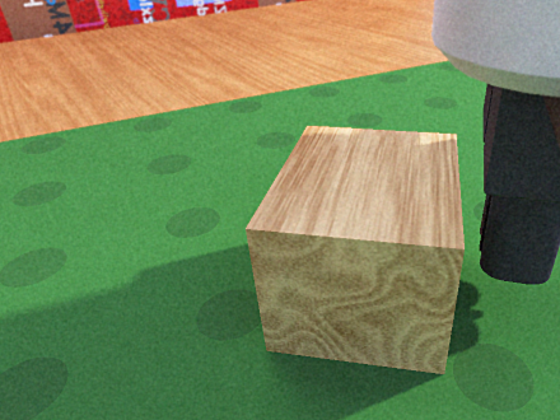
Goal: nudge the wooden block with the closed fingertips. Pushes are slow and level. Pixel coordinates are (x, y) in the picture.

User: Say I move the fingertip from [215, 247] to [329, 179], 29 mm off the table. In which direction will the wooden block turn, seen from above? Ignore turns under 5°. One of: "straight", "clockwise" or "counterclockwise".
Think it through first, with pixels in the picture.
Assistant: In the picture, it goes mostly right.
The center of mass is at [367, 235]. Projected to the push's height, it's at [368, 215].
The push's line passes above the center of mass.
Pushing right, above the center of mass, turns it clockwise.
Answer: clockwise
